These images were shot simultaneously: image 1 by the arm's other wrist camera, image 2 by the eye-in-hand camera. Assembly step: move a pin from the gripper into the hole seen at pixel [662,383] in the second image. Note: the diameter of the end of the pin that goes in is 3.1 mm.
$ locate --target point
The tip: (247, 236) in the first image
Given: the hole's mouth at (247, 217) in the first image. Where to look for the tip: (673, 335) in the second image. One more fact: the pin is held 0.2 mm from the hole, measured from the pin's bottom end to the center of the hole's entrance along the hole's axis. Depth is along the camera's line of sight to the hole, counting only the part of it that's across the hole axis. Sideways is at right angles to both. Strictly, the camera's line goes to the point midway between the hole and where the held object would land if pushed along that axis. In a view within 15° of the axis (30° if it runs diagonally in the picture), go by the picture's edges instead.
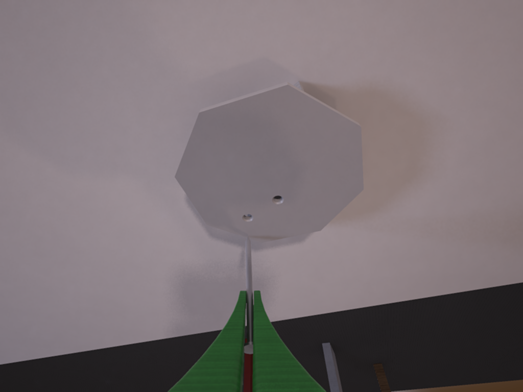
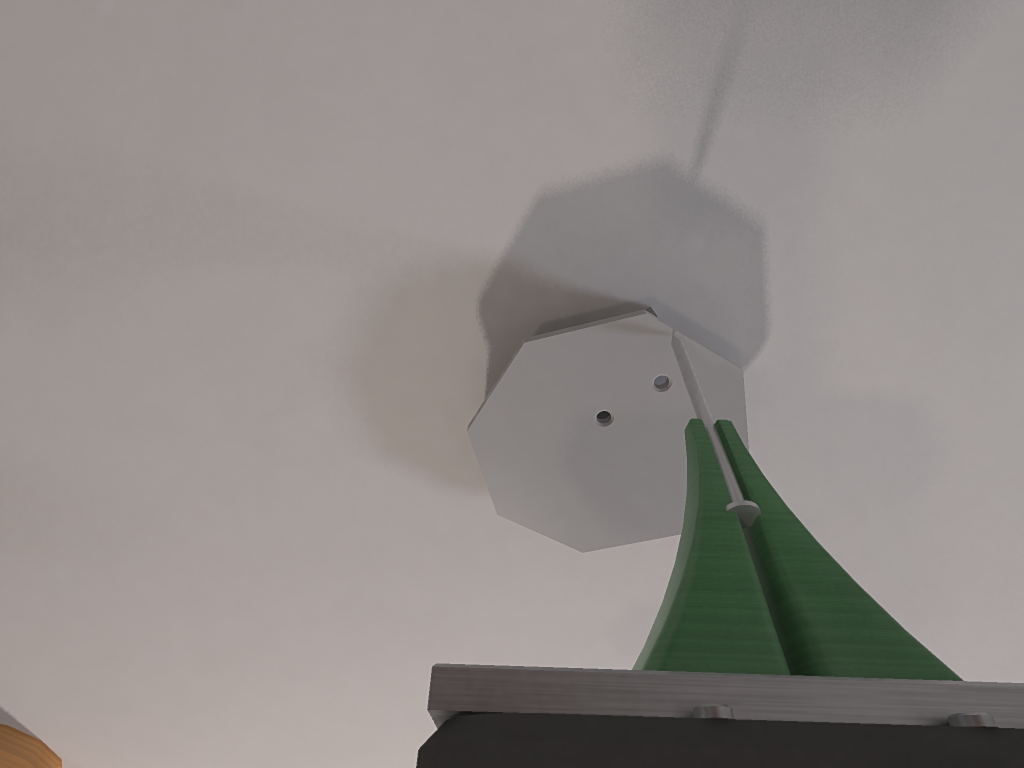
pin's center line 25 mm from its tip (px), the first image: (248, 269)
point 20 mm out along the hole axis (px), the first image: (246, 247)
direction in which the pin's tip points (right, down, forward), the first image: [-0.06, -0.54, 0.84]
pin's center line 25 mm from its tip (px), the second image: (693, 388)
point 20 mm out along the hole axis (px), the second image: (681, 419)
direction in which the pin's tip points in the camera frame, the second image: [0.06, -0.58, 0.82]
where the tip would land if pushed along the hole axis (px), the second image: (673, 334)
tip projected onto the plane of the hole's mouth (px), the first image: (247, 236)
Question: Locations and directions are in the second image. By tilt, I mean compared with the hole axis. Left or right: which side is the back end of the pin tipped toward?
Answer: Left
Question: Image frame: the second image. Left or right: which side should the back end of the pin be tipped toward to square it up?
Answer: Right
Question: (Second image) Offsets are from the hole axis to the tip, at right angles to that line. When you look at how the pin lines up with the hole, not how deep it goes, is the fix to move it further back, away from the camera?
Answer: Yes
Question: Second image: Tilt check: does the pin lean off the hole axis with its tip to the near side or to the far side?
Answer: near side
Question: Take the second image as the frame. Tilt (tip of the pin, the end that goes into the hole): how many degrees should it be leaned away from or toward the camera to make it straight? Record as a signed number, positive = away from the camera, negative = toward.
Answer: 6°
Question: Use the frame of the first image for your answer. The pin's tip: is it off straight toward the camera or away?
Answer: Away, by 9°.
